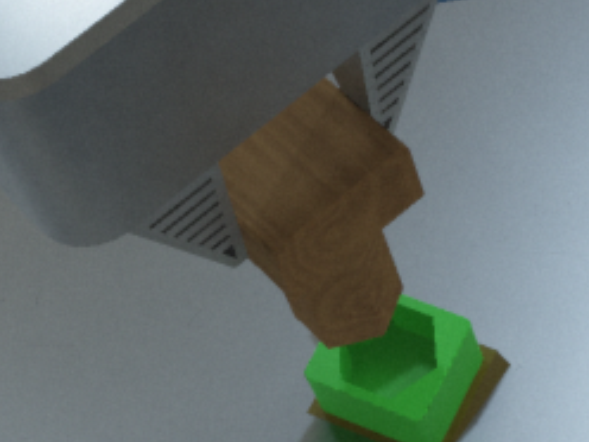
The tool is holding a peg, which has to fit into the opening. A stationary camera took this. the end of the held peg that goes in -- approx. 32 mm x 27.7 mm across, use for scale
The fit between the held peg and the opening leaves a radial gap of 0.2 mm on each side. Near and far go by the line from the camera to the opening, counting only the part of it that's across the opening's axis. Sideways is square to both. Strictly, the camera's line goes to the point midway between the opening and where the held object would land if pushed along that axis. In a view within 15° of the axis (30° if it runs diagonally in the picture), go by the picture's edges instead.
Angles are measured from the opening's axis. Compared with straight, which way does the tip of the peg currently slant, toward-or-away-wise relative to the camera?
Toward the camera

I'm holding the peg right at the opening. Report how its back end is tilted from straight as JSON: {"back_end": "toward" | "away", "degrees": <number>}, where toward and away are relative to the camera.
{"back_end": "away", "degrees": 6}

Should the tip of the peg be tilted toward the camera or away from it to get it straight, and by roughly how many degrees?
Away from the camera, 6°

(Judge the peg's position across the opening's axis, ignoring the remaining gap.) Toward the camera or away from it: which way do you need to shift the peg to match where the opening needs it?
Toward

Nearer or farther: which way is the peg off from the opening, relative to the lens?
Farther

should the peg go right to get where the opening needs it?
yes

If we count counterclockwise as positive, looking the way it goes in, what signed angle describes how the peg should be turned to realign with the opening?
22°

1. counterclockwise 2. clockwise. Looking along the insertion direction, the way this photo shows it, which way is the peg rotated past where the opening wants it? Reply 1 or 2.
2

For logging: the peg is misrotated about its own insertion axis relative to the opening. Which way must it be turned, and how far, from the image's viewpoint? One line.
counterclockwise 22 degrees
